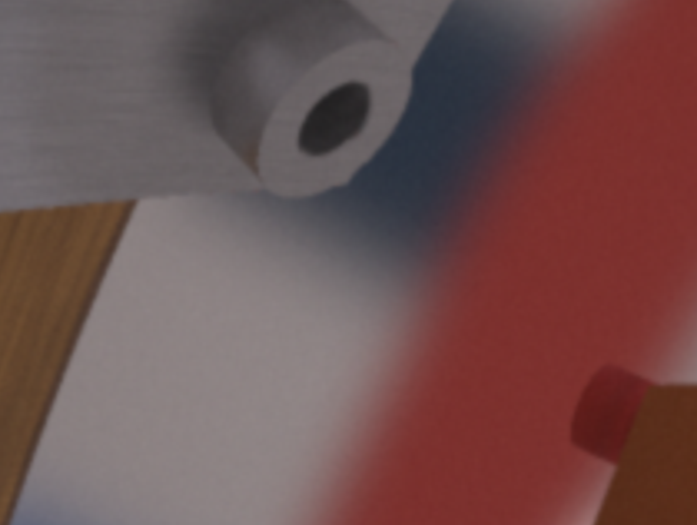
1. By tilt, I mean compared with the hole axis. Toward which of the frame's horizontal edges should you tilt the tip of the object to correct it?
Toward the top edge
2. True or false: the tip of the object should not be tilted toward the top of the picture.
False
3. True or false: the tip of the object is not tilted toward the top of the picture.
True
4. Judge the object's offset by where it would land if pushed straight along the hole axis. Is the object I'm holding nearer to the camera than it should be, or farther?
It's nearer than it should be.
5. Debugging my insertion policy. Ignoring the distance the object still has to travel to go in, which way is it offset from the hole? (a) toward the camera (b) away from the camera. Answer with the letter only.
a
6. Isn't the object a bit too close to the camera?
Yes
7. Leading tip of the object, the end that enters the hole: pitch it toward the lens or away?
Toward the lens
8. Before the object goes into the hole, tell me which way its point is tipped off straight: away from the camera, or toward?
Away
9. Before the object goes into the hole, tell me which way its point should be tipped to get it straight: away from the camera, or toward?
Toward
